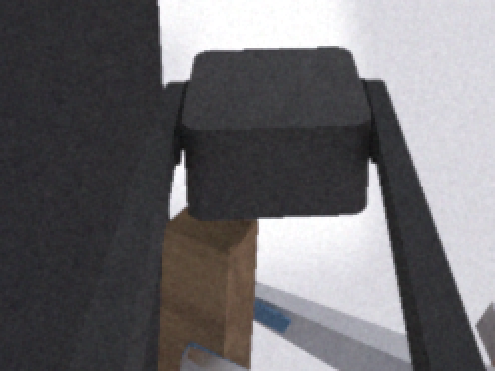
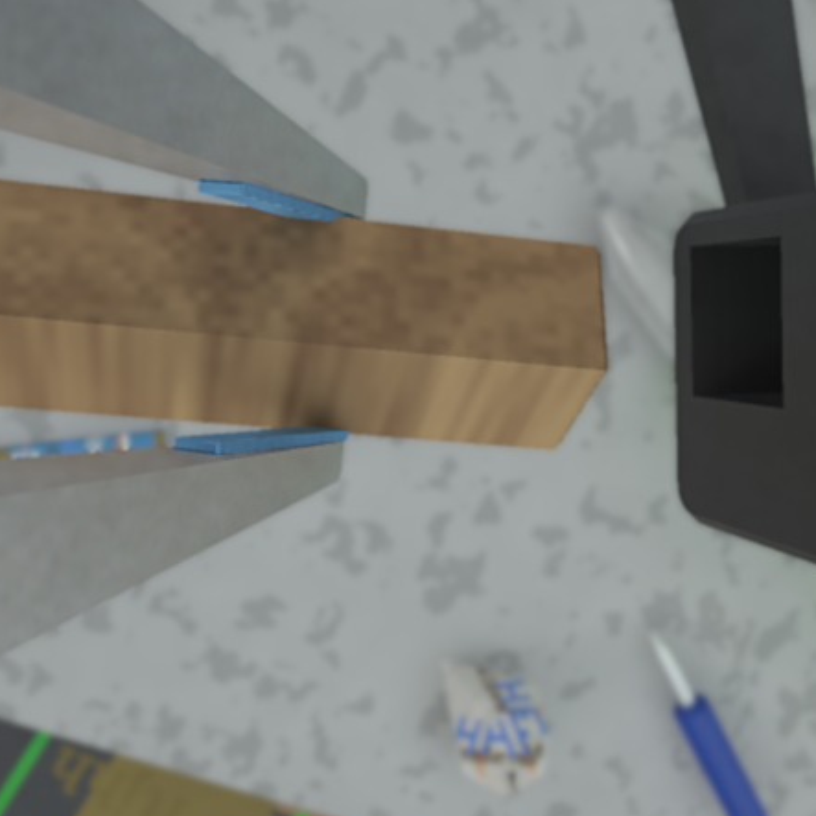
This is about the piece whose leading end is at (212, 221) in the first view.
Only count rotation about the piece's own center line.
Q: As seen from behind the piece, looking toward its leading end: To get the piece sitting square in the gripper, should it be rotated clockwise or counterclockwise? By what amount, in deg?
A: 30° clockwise
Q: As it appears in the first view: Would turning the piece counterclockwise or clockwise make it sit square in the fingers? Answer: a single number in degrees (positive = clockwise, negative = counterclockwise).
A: -30
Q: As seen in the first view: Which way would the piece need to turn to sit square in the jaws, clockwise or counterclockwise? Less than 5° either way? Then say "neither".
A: Counterclockwise
